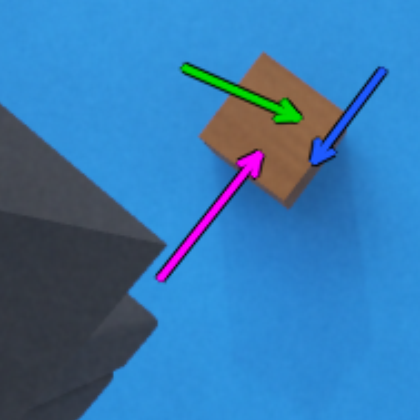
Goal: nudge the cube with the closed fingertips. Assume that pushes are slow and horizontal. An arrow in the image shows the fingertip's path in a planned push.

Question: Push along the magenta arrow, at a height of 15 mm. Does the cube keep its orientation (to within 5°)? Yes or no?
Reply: Yes
